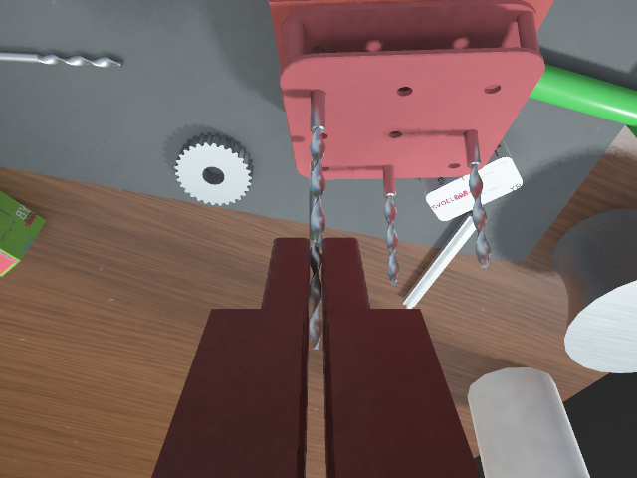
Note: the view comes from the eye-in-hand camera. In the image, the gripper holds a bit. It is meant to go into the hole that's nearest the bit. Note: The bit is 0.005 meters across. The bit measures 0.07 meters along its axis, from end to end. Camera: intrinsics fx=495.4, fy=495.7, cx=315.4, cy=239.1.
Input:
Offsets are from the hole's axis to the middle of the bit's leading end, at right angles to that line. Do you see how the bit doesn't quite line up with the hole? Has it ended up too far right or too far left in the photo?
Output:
It's ended up too far left.

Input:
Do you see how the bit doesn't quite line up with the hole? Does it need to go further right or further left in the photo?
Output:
It needs to go further right.

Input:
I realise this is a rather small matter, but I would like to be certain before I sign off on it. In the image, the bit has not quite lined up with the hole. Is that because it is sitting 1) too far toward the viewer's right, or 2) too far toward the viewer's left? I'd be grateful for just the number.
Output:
2

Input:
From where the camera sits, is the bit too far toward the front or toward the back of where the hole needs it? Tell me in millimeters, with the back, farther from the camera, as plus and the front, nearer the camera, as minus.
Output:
+1.8 mm

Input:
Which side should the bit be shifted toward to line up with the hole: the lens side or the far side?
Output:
the lens side
